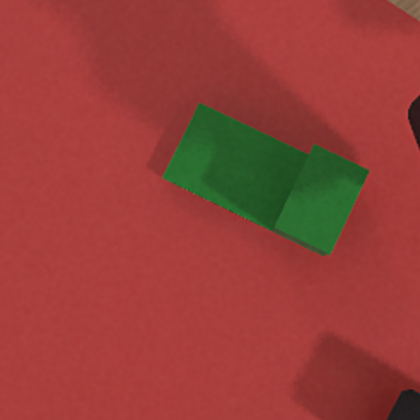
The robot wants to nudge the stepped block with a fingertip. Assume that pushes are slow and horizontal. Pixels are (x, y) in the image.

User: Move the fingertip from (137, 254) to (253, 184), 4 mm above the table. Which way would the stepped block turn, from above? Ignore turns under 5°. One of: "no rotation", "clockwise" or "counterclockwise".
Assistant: clockwise
